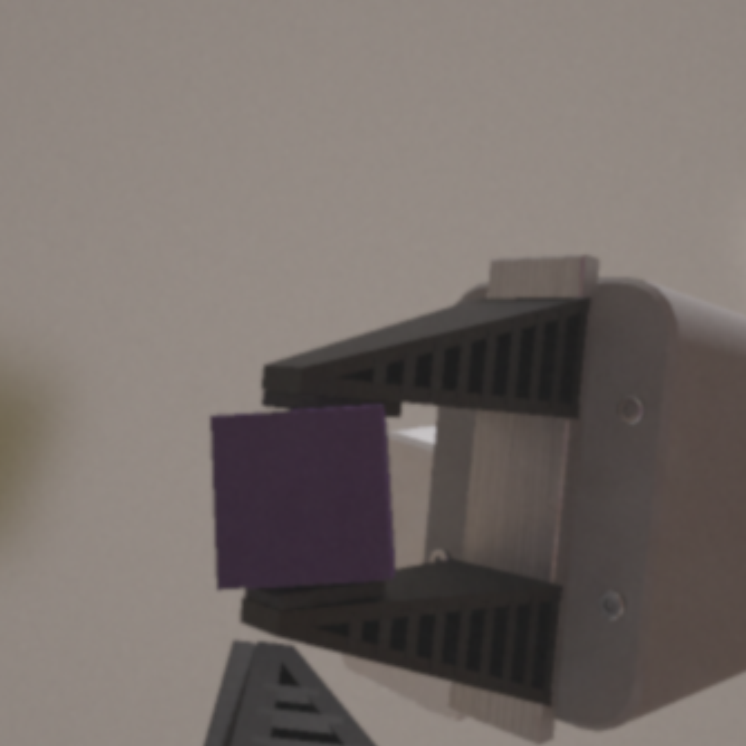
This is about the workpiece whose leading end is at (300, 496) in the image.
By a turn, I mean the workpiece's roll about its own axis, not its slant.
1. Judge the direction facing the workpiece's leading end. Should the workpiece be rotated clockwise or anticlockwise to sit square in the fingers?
Clockwise

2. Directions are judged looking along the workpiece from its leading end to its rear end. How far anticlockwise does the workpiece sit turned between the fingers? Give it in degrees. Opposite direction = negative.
+9.0

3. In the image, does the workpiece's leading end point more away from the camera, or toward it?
Toward
